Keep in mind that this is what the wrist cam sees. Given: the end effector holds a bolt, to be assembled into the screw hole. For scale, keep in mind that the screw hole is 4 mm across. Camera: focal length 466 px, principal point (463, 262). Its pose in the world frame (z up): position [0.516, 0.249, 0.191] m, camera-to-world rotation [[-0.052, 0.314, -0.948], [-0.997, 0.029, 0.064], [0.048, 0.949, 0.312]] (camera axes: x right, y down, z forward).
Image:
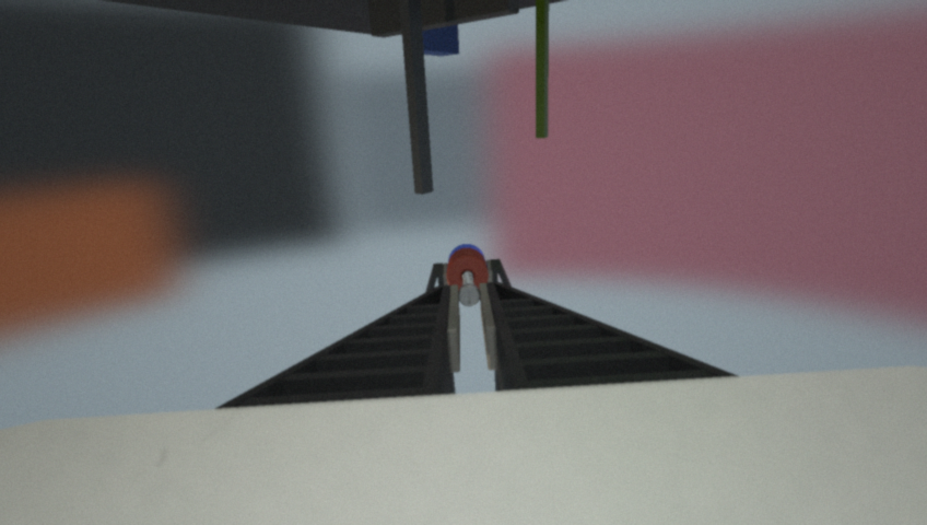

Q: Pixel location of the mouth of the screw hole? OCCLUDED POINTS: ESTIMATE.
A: (467, 276)
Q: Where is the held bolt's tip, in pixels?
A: (467, 275)
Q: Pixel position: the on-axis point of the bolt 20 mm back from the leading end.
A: (469, 294)
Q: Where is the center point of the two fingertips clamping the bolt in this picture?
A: (469, 300)
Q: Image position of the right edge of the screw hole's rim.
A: (473, 276)
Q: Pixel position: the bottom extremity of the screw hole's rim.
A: (467, 282)
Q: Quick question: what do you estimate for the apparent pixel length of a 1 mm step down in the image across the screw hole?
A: 3.0
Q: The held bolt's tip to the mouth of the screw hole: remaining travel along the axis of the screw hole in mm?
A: Unclear when looking along the axis: about 3 to 19 mm. A look from the side would settle it.
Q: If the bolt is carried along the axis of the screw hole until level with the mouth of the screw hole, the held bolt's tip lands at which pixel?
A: (467, 267)
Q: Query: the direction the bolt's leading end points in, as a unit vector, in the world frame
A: [-0.99, 0.06, 0.10]
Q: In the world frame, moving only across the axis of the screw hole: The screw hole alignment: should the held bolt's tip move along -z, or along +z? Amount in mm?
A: +z, 3.0 mm
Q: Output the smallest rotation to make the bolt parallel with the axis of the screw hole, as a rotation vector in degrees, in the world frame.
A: [0, 0, 0]
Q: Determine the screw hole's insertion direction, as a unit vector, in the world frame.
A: [-0.99, 0.06, 0.10]
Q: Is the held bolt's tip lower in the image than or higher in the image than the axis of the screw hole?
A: Higher
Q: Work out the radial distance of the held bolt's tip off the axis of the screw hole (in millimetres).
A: 3.1 mm
